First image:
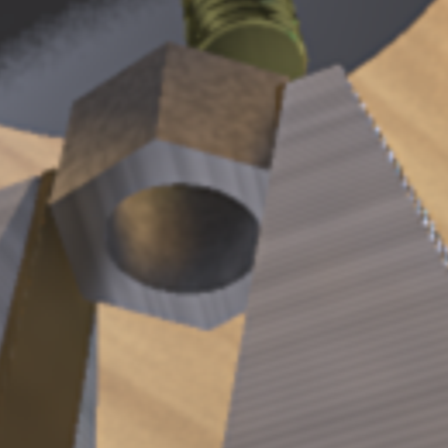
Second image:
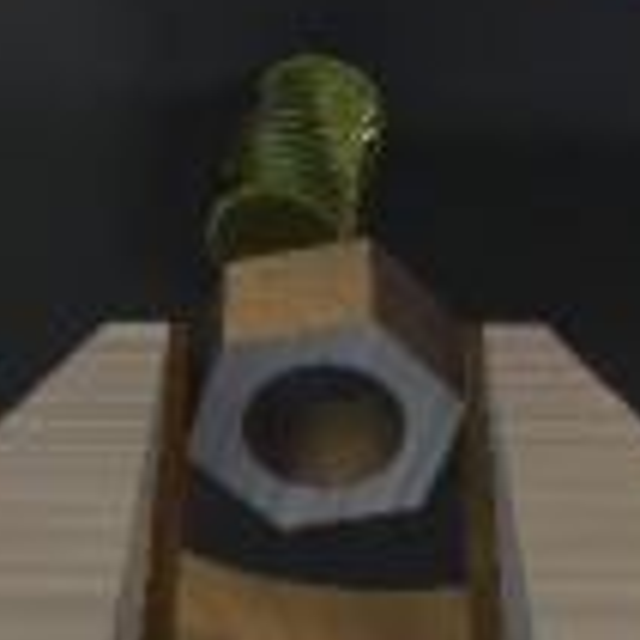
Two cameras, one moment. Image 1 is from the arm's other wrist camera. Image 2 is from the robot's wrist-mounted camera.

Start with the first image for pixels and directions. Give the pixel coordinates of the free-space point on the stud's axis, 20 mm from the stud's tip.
[309, 391]
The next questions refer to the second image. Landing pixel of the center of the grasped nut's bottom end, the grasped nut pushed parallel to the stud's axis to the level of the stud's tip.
[340, 286]
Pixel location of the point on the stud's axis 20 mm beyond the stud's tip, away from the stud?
[198, 500]
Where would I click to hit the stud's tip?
[276, 248]
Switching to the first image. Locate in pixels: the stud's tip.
[249, 70]
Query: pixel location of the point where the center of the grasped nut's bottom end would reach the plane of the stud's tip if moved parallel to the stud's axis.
[186, 72]
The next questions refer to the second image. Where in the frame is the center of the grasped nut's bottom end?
[325, 342]
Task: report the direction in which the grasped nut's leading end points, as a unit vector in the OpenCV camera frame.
[0.00, -0.65, 0.76]
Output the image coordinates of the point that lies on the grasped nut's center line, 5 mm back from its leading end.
[324, 404]
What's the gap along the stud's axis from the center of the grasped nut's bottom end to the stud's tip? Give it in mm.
5 mm
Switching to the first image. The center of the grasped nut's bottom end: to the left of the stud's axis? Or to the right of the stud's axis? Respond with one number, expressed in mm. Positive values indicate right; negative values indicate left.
-4
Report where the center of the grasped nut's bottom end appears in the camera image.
[192, 132]
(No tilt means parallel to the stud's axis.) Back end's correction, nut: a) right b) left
a
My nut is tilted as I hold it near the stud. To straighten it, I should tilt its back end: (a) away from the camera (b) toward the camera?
b
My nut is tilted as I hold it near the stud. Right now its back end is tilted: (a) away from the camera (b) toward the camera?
a
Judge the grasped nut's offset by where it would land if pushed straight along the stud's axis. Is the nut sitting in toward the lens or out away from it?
in
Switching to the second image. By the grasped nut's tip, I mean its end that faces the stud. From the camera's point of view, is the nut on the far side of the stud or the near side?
The far side
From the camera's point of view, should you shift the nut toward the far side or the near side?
The near side
